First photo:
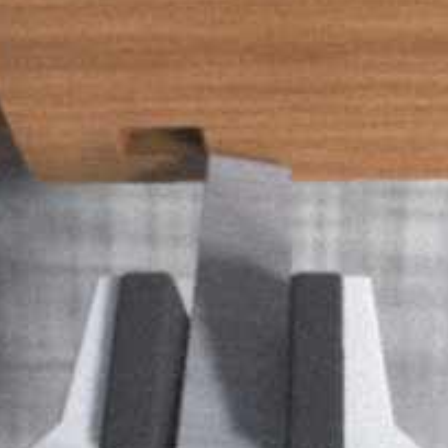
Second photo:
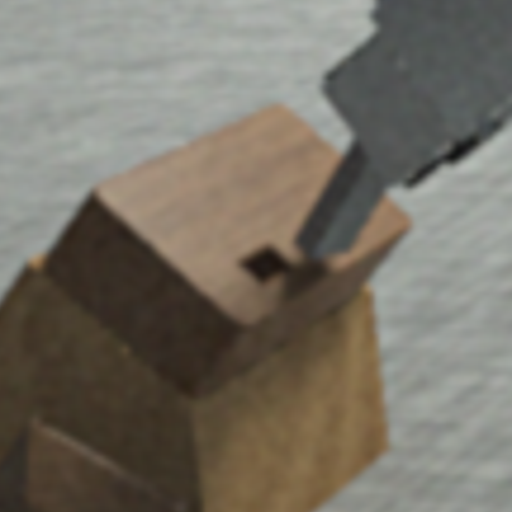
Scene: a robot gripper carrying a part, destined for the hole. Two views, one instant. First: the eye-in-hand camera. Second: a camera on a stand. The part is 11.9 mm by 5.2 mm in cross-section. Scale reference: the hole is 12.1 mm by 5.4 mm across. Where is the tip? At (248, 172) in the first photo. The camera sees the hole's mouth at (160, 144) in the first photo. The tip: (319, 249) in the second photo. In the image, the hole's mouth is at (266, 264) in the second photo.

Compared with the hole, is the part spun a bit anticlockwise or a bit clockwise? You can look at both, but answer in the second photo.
clockwise

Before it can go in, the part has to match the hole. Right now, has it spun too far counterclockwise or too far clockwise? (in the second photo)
clockwise

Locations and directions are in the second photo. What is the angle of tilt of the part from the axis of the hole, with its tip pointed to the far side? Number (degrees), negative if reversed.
-3

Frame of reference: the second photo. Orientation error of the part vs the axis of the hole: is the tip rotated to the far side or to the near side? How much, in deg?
near side, 3°

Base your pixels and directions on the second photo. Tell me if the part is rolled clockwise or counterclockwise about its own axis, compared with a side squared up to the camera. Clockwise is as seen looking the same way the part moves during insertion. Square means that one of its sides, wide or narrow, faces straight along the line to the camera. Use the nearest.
clockwise

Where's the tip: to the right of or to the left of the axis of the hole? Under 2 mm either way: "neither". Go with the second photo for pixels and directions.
right

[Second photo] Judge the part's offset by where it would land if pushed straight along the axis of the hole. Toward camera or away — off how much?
11.8 mm away from the camera.

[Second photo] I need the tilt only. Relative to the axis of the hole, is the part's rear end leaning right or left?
left

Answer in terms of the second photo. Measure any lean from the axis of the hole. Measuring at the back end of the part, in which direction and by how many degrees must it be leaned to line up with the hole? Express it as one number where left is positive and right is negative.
-6°

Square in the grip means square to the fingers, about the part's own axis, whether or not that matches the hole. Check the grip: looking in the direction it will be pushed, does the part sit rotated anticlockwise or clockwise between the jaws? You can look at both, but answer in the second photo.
It sits rotated clockwise between the jaws.

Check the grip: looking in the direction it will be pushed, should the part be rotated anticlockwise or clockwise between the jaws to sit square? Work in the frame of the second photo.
It should be rotated anticlockwise between the jaws.
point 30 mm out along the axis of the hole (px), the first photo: (129, 311)
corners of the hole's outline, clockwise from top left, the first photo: (115, 131), (198, 130), (204, 157), (123, 158)
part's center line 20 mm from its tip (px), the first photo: (243, 267)
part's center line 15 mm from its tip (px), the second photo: (357, 185)
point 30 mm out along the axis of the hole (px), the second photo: (357, 145)
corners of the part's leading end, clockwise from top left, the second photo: (293, 244), (329, 239), (344, 253), (308, 259)
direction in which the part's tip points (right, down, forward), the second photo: [-0.52, 0.76, 0.39]
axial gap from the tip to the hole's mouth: 2.4 mm
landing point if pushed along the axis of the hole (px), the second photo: (312, 258)
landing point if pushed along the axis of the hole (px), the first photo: (249, 161)
